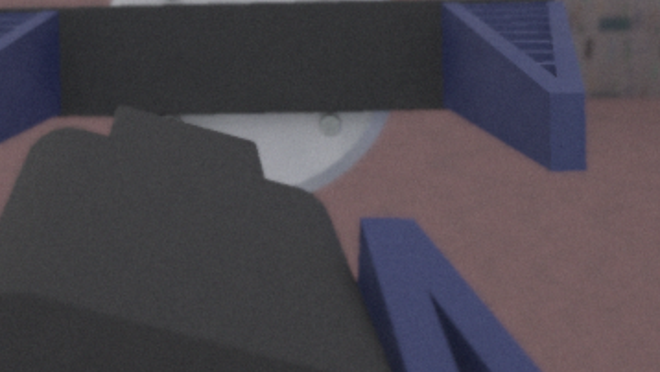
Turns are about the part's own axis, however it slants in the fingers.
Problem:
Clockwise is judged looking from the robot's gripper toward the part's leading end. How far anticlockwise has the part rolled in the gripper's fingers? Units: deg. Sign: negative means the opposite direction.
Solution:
-16
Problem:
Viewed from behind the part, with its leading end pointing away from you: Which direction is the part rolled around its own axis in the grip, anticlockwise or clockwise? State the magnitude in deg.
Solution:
16° clockwise
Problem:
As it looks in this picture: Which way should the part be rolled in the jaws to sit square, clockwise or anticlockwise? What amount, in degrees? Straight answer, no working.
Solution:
16° anticlockwise
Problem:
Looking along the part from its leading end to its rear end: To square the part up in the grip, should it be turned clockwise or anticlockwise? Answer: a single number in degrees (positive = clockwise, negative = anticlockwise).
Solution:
+16
